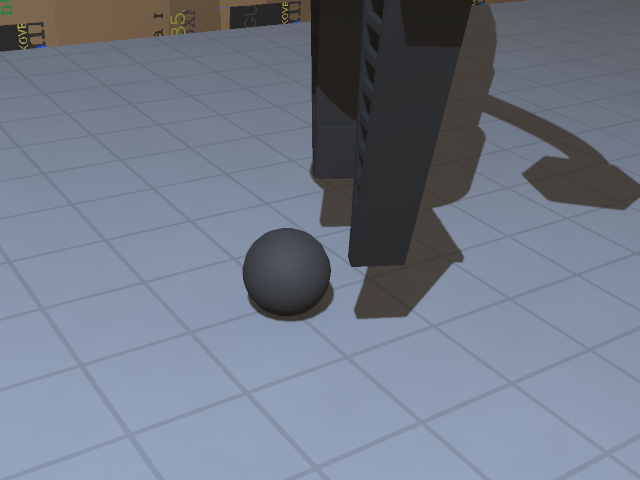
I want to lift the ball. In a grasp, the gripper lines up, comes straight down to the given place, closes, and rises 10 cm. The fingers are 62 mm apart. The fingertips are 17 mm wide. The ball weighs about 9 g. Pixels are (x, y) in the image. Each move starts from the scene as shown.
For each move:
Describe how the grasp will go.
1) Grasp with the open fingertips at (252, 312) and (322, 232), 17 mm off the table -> It's held firmly, and lifts cleanly.
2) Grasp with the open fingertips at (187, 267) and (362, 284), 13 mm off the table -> It's held firmly, and lifts cleanly.
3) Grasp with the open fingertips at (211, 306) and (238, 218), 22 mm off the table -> A finger catches its edge, and pushes it aside.
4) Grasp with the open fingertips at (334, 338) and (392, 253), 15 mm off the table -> The fingers miss it, and close on air.
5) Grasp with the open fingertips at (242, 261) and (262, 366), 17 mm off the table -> A finger hits the ball on the way in.
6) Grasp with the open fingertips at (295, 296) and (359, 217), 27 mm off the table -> It slips out as the fingers close.
